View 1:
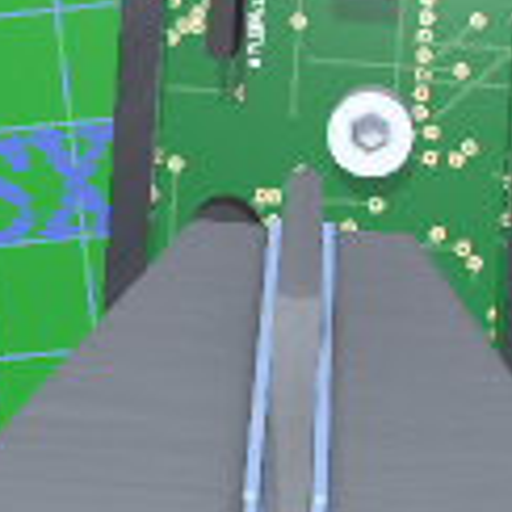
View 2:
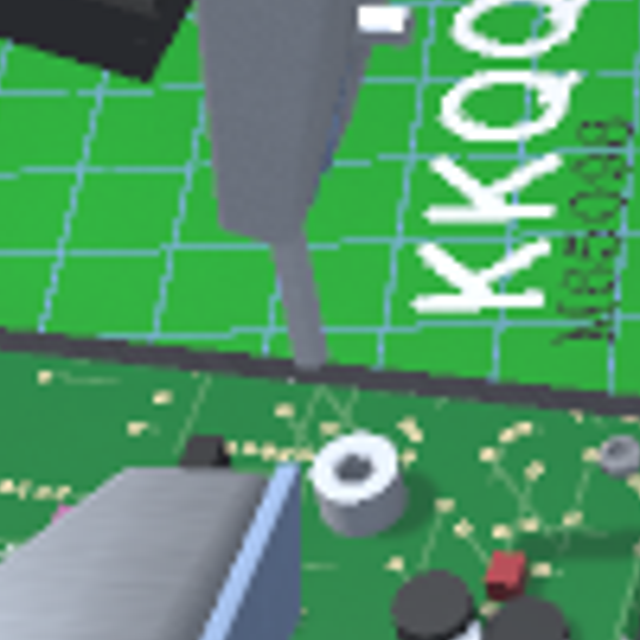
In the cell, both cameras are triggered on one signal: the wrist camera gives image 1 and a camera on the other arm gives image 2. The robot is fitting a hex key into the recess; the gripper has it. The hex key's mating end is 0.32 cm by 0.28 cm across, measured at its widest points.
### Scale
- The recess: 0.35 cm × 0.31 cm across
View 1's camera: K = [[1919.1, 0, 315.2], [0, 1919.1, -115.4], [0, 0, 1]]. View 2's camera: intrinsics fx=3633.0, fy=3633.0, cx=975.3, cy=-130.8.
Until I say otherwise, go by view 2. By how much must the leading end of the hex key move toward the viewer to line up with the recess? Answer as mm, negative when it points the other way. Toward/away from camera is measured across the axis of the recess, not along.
-4.3

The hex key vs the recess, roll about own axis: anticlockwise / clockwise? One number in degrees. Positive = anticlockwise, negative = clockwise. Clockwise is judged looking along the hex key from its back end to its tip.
0.0

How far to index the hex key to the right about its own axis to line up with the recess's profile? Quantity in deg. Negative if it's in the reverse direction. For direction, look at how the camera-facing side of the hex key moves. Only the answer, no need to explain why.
0.0

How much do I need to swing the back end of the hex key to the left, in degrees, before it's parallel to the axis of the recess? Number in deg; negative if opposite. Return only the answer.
2.3
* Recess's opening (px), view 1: (370, 134)
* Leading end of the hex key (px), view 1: (304, 185)
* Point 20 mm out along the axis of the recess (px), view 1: (360, 177)
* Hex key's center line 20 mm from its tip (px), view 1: (300, 247)
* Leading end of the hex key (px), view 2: (311, 357)
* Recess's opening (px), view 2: (354, 467)
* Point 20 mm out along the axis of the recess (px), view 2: (314, 313)
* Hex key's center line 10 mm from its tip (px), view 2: (294, 270)
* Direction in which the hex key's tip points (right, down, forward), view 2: [0.03, 0.78, 0.62]
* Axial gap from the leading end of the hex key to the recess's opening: 19.6 mm
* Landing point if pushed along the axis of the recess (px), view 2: (351, 507)
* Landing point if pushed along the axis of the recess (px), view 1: (320, 143)

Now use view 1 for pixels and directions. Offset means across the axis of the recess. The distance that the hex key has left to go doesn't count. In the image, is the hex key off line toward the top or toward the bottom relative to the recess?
Toward the bottom

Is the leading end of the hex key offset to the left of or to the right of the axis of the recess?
Left

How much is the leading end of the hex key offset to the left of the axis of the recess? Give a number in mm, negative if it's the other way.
4.3
